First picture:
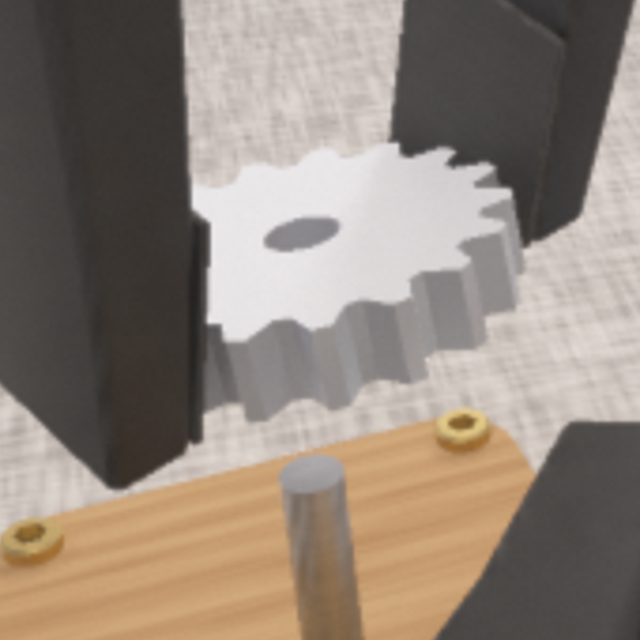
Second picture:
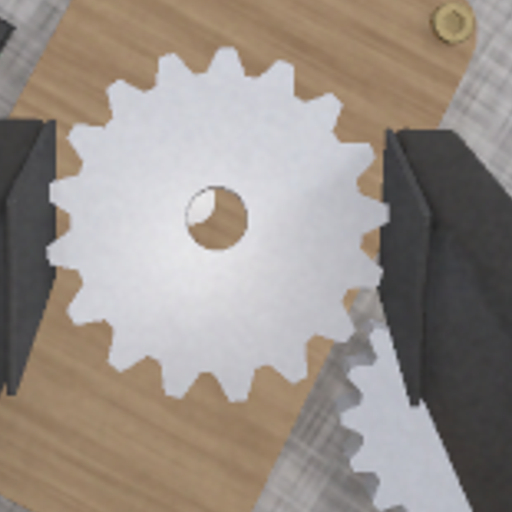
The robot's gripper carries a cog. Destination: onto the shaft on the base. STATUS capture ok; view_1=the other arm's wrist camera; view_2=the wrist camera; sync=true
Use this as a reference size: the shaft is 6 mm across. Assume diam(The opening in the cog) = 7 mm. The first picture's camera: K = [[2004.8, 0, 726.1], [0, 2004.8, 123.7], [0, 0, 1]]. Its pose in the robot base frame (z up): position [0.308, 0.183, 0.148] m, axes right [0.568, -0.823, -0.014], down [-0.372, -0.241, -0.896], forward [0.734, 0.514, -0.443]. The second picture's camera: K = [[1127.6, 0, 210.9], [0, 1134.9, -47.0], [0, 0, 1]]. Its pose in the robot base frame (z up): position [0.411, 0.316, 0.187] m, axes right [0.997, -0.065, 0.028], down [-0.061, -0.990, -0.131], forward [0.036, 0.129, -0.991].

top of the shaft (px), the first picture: (311, 473)
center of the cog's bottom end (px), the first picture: (320, 309)
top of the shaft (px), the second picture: (192, 200)
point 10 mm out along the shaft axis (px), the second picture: (193, 207)
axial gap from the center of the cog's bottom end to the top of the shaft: 16.9 mm
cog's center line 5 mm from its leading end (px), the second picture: (216, 218)
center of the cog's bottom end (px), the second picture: (216, 219)
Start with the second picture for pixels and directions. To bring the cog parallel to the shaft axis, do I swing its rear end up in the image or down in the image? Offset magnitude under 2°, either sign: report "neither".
down
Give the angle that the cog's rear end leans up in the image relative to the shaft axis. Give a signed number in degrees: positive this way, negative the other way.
7
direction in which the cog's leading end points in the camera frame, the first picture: [0.13, 0.91, 0.40]
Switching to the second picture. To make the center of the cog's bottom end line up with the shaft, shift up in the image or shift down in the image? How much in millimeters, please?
0.8 mm up
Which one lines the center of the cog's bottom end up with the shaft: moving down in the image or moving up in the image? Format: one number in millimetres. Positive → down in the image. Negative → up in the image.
-0.8
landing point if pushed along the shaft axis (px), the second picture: (212, 206)
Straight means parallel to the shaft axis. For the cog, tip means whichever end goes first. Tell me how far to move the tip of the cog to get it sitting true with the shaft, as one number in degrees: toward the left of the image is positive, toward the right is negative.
2°
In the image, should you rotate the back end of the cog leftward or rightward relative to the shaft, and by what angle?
Rightward, 2°
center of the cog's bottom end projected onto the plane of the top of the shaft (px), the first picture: (338, 463)
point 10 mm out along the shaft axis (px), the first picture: (299, 383)
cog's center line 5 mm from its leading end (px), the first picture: (308, 260)
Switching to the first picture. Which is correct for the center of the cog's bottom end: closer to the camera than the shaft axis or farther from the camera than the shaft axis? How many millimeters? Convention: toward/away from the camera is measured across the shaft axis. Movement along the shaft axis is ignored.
1.0 mm farther
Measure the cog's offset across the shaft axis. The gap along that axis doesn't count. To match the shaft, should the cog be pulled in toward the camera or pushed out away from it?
Pulled in
